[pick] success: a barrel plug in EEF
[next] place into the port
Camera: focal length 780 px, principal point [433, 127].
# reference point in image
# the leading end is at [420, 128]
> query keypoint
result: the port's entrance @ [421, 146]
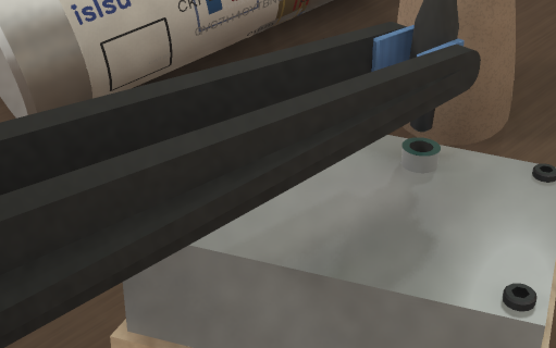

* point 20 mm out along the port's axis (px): [429, 69]
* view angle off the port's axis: 62°
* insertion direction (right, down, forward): [-0.10, 0.89, 0.44]
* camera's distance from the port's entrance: 18.6 cm
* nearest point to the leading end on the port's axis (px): [422, 137]
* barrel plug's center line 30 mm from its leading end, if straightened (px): [432, 9]
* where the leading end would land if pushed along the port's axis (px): [419, 137]
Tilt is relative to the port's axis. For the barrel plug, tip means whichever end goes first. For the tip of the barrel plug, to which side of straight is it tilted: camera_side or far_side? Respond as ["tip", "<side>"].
["tip", "far_side"]
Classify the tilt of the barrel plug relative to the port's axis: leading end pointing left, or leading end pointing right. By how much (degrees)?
left, 3°
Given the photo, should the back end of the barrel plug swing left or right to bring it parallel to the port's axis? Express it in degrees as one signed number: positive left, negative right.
3
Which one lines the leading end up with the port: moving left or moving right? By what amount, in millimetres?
right, 0.6 mm
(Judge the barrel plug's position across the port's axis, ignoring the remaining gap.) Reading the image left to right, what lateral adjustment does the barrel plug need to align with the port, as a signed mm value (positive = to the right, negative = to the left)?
+0.6 mm
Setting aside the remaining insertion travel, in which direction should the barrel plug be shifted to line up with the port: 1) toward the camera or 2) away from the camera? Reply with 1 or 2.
1
